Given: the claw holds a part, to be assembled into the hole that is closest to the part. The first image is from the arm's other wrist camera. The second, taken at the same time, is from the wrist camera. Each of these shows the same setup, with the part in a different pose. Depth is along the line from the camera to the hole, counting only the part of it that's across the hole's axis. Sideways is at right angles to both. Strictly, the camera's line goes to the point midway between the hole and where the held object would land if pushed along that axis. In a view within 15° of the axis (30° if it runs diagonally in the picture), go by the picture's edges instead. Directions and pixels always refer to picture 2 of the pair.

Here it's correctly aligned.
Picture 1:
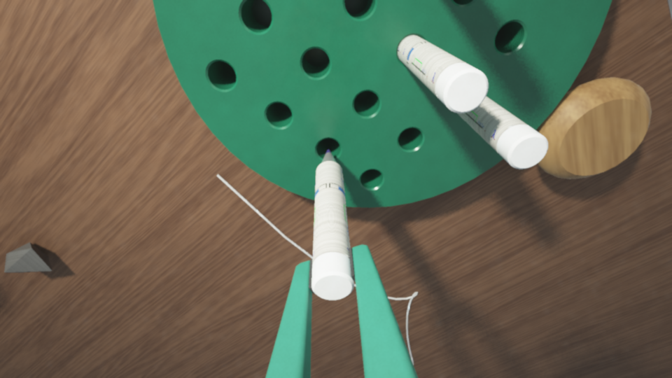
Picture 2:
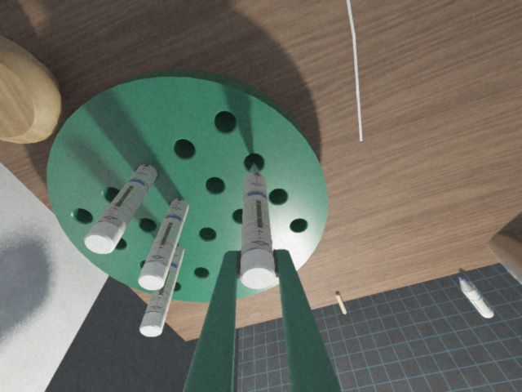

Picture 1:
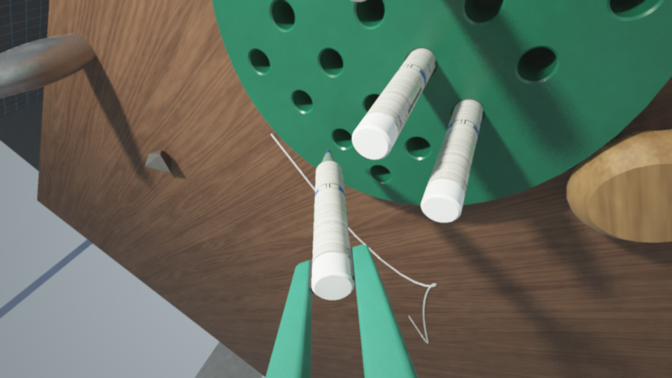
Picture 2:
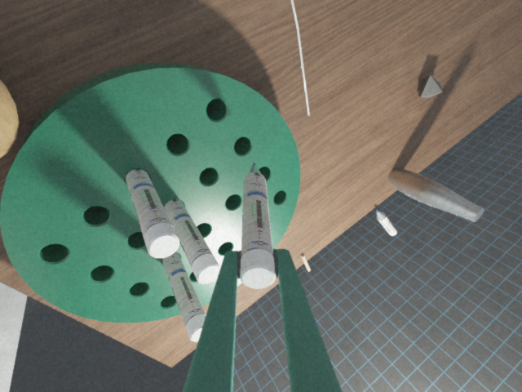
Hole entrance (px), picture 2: [243, 146]
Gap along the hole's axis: 25 mm
